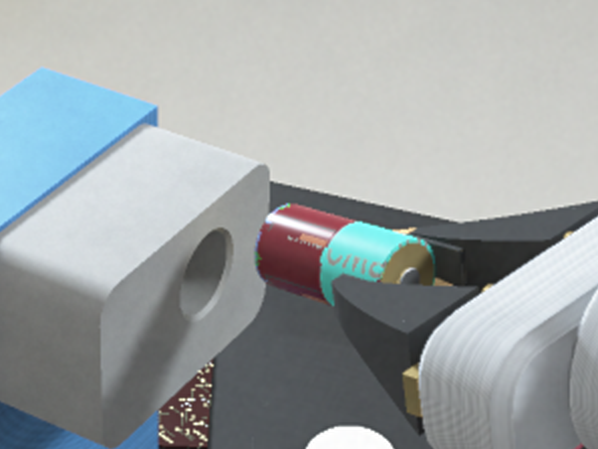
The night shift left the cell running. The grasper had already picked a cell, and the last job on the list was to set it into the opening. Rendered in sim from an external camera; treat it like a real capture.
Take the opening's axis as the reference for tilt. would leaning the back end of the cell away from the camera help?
yes
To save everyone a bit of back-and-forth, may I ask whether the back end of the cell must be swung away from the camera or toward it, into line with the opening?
Away
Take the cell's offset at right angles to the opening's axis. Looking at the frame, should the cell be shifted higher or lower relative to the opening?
Lower
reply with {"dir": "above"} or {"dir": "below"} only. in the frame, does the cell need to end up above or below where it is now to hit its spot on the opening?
{"dir": "below"}
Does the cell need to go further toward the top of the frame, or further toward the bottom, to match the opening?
Further toward the bottom
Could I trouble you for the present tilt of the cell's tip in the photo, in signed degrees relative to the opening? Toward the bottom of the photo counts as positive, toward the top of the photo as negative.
+2°
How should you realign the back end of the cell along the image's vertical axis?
Tilt it down
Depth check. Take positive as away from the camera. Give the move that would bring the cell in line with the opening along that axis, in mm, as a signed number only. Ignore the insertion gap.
+10
